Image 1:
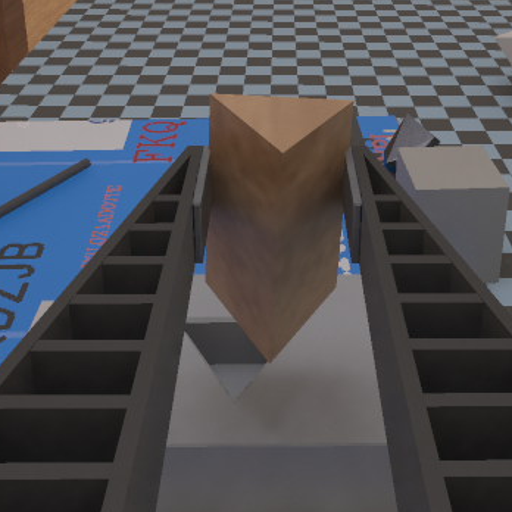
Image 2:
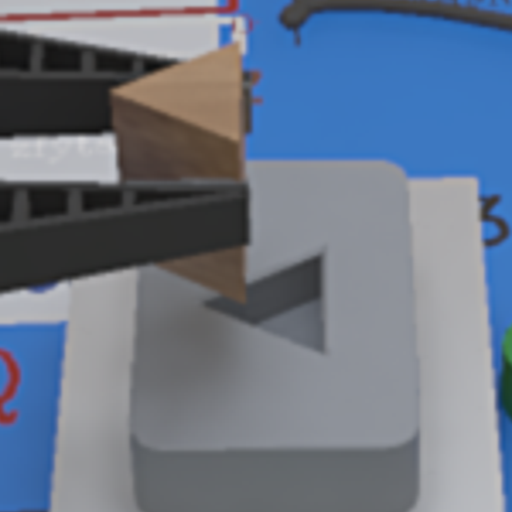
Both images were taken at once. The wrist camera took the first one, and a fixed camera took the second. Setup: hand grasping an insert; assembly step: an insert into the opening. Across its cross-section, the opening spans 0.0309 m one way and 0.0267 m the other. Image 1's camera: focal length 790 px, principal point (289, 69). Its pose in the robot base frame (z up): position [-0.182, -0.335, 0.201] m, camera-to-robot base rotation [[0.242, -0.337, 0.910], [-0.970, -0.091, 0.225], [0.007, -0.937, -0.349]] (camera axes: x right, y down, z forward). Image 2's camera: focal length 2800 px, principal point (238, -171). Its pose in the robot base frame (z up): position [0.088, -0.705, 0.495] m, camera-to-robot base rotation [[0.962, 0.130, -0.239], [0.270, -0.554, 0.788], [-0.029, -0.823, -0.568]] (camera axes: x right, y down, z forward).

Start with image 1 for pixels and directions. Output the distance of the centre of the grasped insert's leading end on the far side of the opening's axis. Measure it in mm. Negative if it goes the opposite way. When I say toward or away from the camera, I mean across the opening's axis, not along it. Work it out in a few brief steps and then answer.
Image 1: tip at (270, 308), opening at (238, 342)
Image 2: tip at (205, 252), opening at (281, 299)
Let g be the gap along the axis, d the offset away from image 1's camera, and s the offset to the right in image 1
s ≈ 7.5 mm
In image 1 it looks 6.7 mm out along the axis: 0.77 g + 0.64 d - 0.02 s = 6.7
In image 2 it looks -15.4 mm across the axis (right is positive): 1.0 d + 0.01 s = -15.4
Solving: g = 21.8 mm, d = -15.5 mm
Answer: -15.5
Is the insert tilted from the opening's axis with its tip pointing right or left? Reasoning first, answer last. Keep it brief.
Tip at (270, 308)
30 mm back along its center line: (277, 185)
If it were straight, that would be at (270, 184)
The difference has a component of 7.6 px right
At about 4.95 px/mm, that's 7.6 / 4.95 = 1.5 mm
Its top leans asin(1.5 / 30) = 3° that way, so its tip points left
Answer: left
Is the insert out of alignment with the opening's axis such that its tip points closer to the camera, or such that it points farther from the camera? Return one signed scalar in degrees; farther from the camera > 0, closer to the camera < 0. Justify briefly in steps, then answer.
If it were straight, the insert would be seen about 53° from end-on
It's seen about 53° from end-on
Its top leans 53 - 53 = 0°
Answer: 0
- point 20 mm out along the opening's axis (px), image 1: (236, 273)
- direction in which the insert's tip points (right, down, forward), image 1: [-0.06, 0.94, 0.35]
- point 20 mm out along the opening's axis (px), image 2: (279, 230)
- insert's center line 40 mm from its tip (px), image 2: (198, 111)
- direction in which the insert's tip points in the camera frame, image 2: [0.03, 0.79, 0.61]
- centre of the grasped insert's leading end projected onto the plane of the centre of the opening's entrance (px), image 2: (209, 327)
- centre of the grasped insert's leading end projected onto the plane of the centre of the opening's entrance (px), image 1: (270, 388)
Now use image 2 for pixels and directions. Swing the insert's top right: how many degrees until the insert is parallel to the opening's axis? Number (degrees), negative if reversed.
0
